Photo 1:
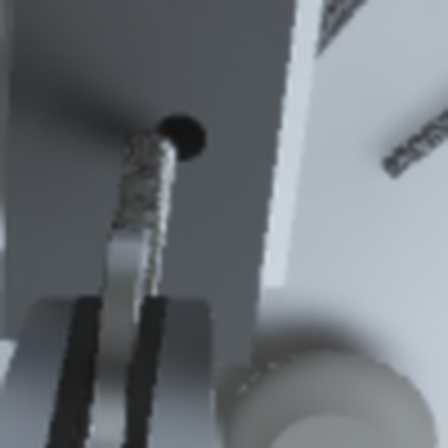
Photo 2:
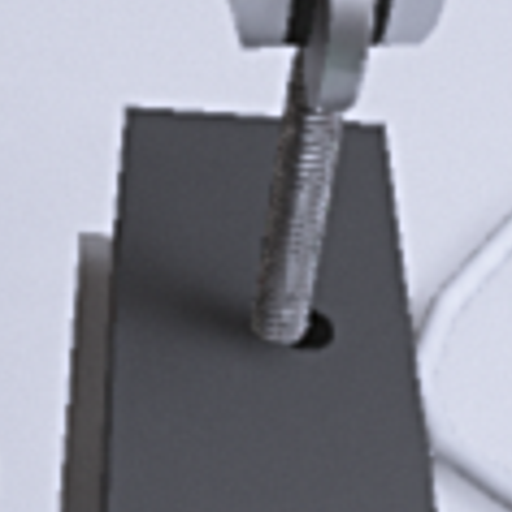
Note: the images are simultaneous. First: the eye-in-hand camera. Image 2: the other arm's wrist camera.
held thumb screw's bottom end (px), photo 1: (150, 153)
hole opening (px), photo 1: (180, 138)
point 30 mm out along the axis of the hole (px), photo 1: (157, 344)
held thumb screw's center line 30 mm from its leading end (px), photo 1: (119, 352)
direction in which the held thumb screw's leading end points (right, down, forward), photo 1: [0.01, -0.55, 0.84]
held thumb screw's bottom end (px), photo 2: (277, 326)
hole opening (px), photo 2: (305, 329)
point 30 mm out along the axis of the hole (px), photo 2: (374, 1)
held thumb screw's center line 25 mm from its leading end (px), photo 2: (324, 50)
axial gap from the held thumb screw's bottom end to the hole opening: 1.2 mm
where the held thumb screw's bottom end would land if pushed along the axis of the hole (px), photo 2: (275, 337)
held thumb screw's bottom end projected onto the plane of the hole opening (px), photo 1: (151, 146)
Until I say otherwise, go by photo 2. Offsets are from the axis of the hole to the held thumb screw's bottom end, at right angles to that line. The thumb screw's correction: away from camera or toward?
Away from the camera.
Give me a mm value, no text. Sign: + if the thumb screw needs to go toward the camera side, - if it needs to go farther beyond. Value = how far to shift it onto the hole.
-1.4
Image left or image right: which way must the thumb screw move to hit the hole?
Image right
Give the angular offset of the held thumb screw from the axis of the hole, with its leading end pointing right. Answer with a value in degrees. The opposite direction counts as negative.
1
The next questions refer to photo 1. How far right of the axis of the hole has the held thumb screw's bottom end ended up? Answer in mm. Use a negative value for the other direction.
-2.2
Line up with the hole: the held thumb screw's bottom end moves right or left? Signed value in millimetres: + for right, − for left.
2.2
